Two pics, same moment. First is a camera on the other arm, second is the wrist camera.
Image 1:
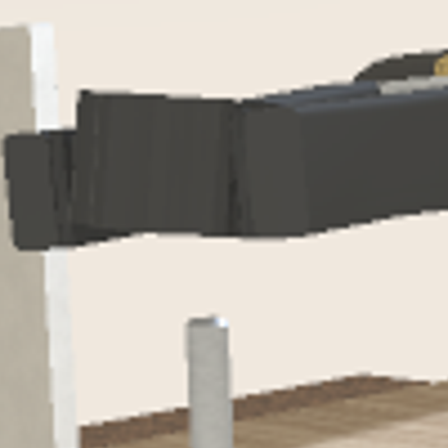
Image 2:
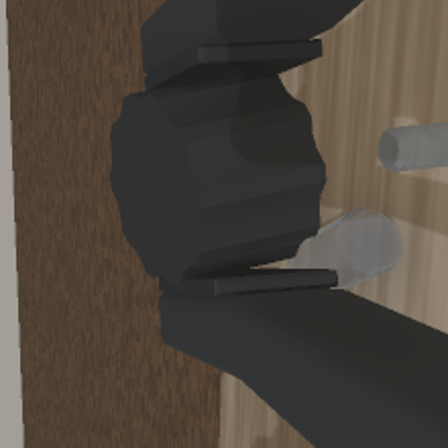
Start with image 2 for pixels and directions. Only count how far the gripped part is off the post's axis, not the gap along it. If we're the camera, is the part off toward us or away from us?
away from us

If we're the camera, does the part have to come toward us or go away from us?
toward us

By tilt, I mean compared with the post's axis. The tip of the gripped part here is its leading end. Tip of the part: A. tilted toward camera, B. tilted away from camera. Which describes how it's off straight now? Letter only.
B

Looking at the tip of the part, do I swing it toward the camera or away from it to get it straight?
Toward

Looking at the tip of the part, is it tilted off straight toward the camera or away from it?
Away

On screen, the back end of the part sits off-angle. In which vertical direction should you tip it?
Up

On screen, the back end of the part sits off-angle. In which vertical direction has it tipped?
Down

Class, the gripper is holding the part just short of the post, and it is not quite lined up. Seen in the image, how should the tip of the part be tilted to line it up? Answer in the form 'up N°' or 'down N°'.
down 5.7°
